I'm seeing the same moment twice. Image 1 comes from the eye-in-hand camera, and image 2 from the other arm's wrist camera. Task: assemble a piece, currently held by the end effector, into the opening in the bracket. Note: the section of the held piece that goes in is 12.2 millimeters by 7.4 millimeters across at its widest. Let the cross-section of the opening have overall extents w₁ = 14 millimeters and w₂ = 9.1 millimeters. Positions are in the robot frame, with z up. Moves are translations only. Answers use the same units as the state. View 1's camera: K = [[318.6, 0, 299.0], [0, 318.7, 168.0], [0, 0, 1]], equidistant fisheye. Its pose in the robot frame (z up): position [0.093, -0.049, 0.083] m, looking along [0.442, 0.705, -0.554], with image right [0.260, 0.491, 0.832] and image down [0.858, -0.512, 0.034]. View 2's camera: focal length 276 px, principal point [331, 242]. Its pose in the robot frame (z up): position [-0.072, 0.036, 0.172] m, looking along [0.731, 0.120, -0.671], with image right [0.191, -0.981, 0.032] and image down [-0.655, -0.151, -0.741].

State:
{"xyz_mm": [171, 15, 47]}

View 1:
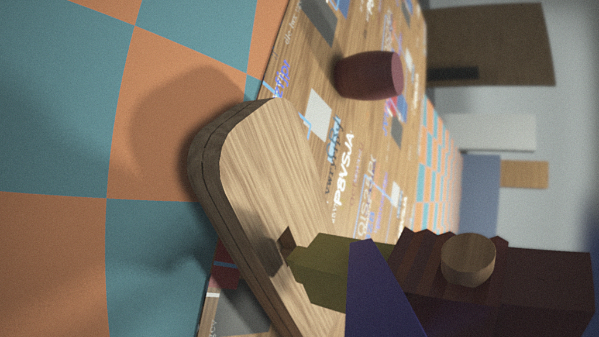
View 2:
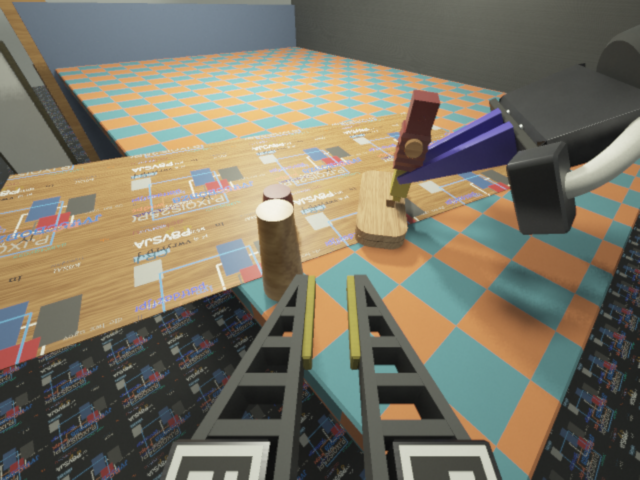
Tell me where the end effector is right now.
[171, 15, 47]
